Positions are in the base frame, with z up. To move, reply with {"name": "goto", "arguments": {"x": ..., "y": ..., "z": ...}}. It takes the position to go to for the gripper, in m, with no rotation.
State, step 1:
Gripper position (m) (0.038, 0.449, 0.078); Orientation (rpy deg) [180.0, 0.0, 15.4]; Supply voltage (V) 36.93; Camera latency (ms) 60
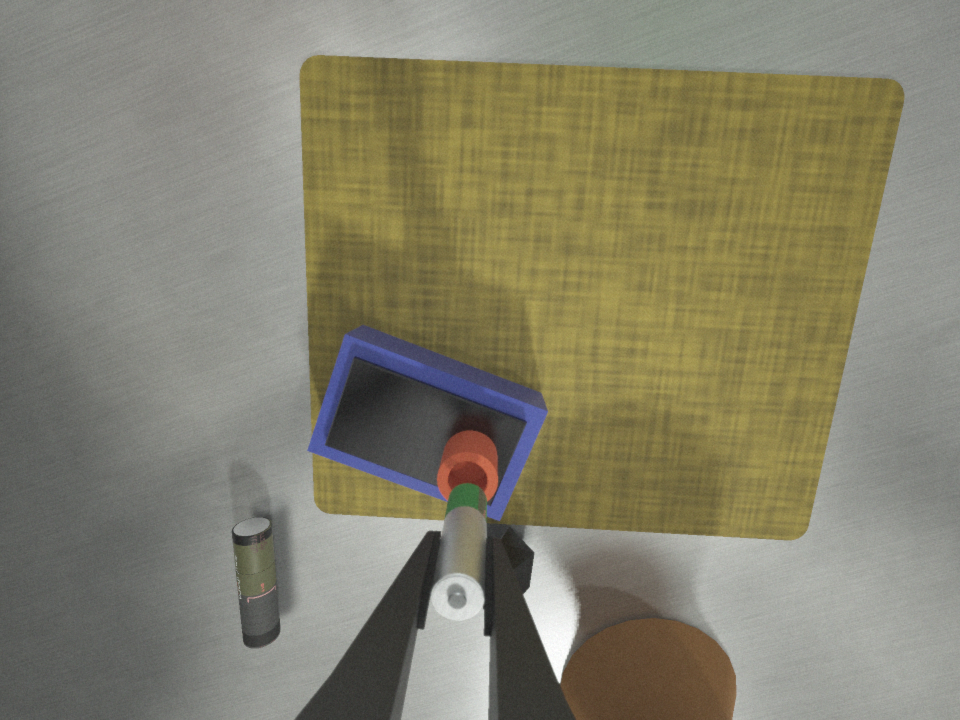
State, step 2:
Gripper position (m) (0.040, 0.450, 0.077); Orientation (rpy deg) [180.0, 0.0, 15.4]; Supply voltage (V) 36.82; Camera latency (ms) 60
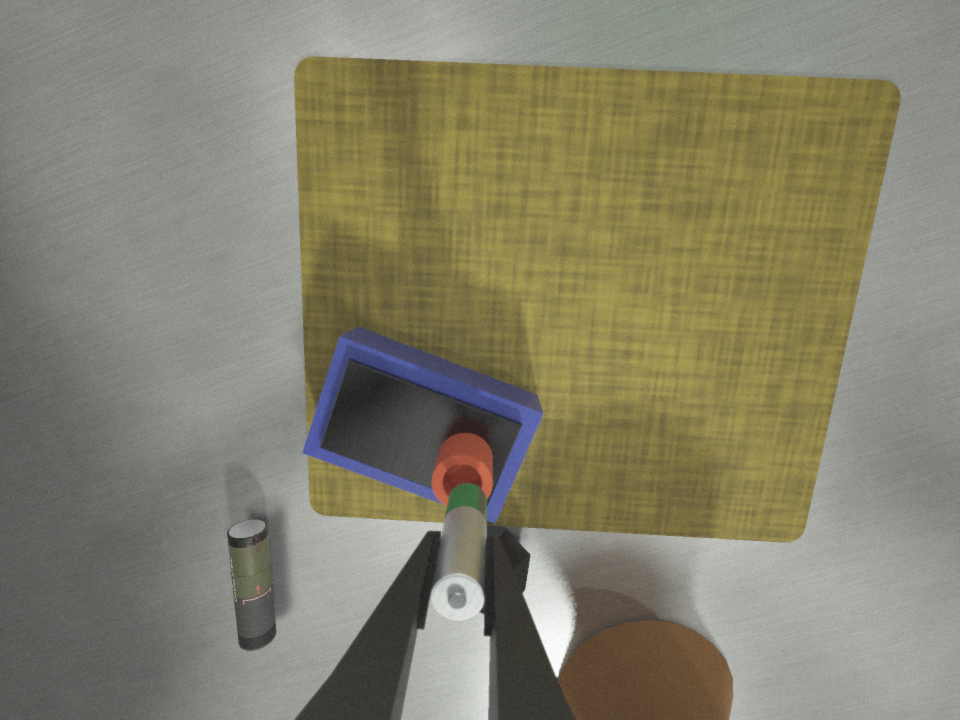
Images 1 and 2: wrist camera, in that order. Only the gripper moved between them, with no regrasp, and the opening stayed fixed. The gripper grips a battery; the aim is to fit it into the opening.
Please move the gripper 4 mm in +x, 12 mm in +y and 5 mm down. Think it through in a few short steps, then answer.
Now at (0.040, 0.450, 0.077)
Move by (0.004, 0.012, -0.005)
x: 0.040 + 0.004 = 0.044
y: 0.450 + 0.012 = 0.462
z: 0.077 - 0.005 = 0.072
=> {"name": "goto", "arguments": {"x": 0.044, "y": 0.462, "z": 0.072}}
